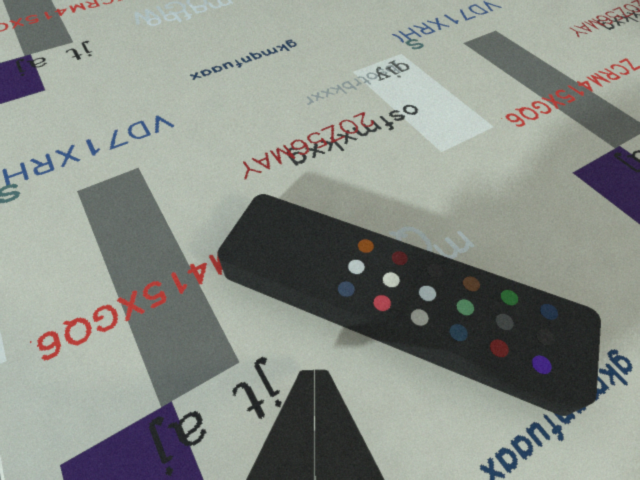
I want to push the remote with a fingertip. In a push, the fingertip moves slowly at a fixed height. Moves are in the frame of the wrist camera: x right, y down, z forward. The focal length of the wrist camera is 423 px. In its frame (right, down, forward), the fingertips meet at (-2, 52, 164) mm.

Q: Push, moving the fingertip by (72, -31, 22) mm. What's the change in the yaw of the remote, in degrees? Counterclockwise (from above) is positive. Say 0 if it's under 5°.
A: 24

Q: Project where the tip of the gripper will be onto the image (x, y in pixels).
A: (477, 289)

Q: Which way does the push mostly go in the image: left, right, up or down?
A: right
